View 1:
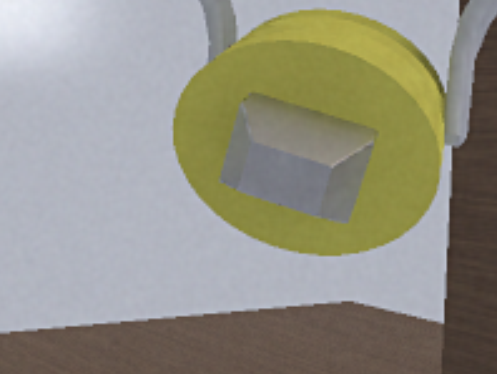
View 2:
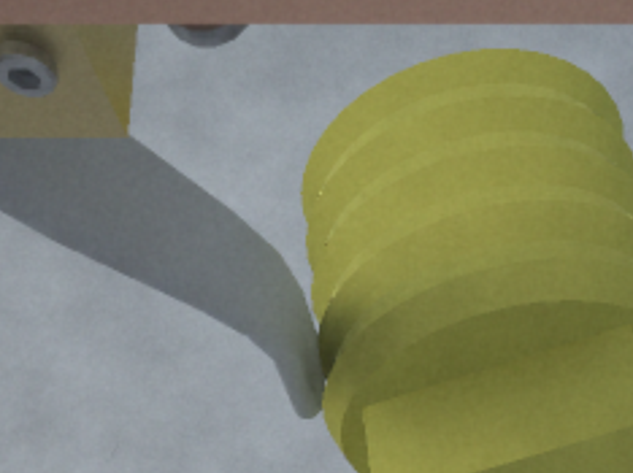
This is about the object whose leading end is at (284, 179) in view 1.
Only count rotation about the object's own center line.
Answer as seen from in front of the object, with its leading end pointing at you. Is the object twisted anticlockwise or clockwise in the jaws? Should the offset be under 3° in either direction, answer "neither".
Clockwise
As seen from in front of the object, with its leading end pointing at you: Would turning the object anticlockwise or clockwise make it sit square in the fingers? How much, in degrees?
16° anticlockwise
